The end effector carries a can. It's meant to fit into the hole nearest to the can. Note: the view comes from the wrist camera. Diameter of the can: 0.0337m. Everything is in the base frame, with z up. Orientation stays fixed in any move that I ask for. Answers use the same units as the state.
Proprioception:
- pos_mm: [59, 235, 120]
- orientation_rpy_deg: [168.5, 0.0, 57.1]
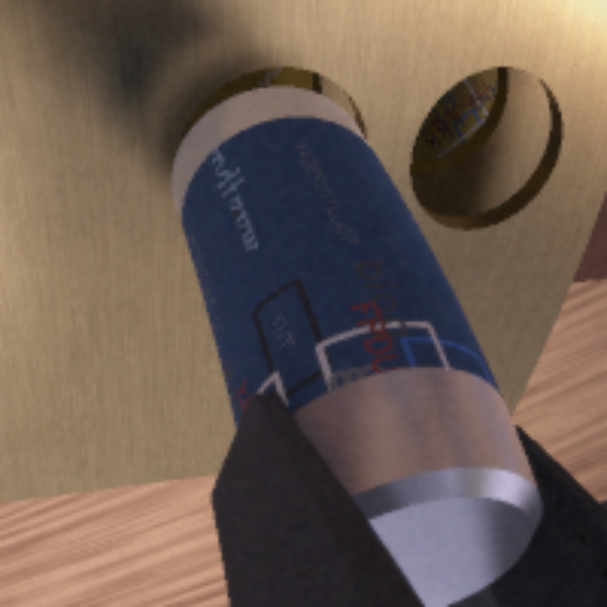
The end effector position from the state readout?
[59, 235, 120]

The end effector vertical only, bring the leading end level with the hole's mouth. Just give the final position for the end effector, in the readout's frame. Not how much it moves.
[59, 235, 117]

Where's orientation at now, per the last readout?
[168.5, 0.0, 57.1]

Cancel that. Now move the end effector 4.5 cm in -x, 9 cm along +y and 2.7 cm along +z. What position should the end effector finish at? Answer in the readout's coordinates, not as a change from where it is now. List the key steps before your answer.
Now at [59, 235, 120]
Move by [-45, 90, 27]
x: 59 - 45 = 14
y: 235 + 90 = 325
z: 120 + 27 = 147
Final answer: [14, 325, 147]
